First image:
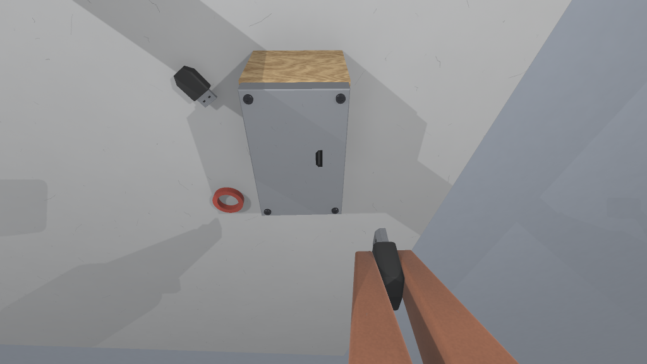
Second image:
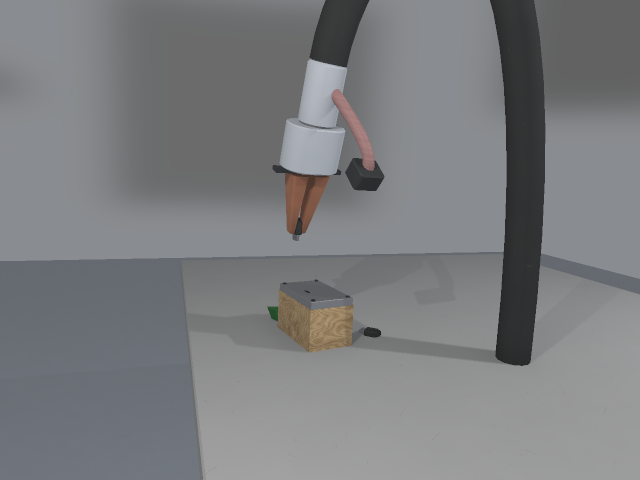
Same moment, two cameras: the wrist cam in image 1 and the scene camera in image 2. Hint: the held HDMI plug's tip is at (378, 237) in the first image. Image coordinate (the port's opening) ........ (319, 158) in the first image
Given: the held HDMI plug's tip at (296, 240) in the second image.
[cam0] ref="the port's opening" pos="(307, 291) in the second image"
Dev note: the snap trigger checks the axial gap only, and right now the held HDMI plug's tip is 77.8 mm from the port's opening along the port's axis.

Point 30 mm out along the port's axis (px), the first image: (320, 187)
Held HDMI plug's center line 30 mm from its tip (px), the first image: (391, 299)
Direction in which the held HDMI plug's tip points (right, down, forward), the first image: [-0.03, -0.65, 0.76]
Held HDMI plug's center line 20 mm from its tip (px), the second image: (296, 225)
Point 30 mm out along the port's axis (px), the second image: (307, 271)
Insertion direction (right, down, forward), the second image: [-0.04, 0.99, 0.16]
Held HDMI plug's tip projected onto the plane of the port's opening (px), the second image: (294, 295)
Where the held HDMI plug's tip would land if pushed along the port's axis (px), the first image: (357, 144)
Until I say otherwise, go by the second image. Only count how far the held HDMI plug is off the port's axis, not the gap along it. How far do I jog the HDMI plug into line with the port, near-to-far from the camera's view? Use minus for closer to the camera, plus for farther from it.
+21 mm
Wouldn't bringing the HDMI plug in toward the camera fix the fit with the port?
No
